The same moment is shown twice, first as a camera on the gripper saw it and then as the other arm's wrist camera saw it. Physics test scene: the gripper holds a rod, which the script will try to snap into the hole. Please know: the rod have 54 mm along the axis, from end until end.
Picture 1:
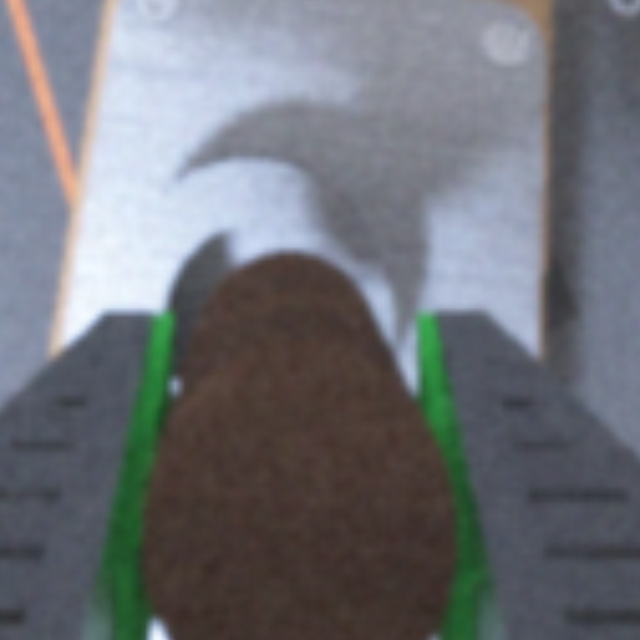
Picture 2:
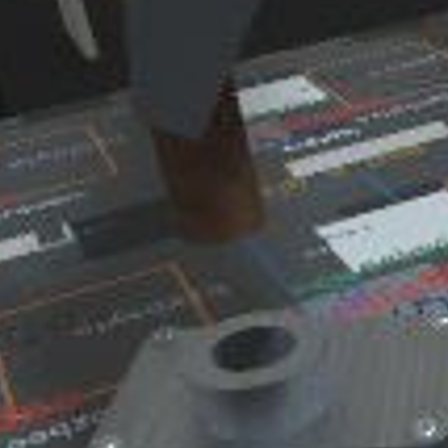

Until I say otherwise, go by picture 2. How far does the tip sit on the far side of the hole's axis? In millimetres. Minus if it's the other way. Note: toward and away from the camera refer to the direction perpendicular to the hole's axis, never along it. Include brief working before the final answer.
Tip at (223, 226), hole at (252, 348)
Gap along the axis ≈ 28.3 mm
Pushed straight in, it lands at (252, 337)
Its miss has a component of 10.1 px further from the camera
Scale that way ≈ 2.14 px/mm
Offset = 10.1 / 2.14 = 4.7 mm
So: 4.7
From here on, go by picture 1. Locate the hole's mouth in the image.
(247, 323)
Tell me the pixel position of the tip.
(287, 363)
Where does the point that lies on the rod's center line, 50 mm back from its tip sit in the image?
(298, 511)
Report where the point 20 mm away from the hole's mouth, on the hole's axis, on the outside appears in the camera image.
(241, 355)
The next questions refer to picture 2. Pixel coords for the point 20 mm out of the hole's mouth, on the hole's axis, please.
(232, 270)
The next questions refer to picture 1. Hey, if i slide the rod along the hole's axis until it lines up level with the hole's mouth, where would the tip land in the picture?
(288, 316)
